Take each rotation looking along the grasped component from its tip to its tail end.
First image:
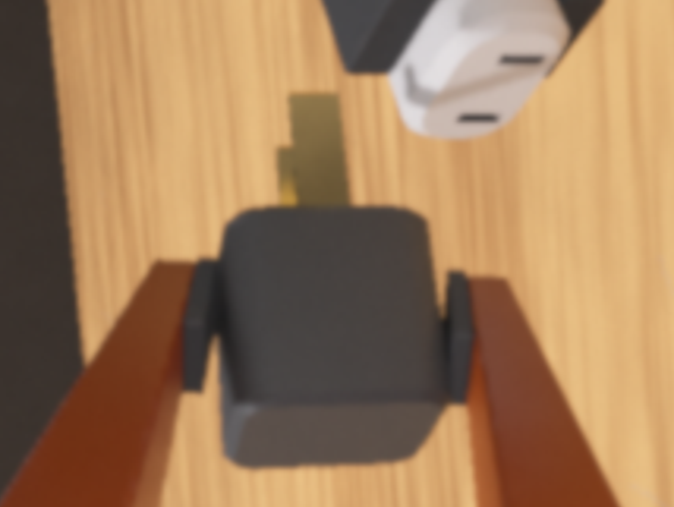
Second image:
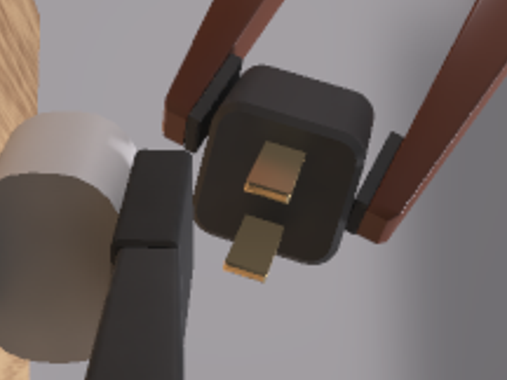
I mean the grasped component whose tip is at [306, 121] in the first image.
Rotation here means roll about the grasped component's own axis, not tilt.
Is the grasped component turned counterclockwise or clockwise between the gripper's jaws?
counterclockwise
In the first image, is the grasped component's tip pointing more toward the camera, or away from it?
away
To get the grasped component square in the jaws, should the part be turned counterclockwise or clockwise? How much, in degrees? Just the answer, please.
7° clockwise
